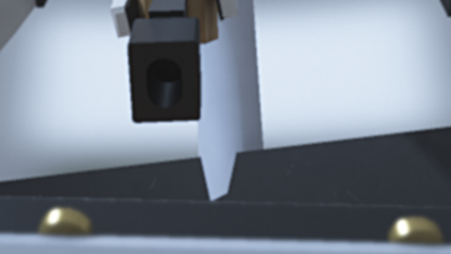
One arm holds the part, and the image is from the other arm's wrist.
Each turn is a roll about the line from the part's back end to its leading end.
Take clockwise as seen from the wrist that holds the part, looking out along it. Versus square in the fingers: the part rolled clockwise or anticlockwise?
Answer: Anticlockwise
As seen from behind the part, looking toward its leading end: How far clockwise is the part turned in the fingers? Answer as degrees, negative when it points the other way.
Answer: -9
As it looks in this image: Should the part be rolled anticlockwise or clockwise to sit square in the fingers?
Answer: Anticlockwise
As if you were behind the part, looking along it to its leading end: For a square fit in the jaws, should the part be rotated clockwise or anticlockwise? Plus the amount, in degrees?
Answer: Clockwise, 9 deg
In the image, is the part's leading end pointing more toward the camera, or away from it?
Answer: Toward
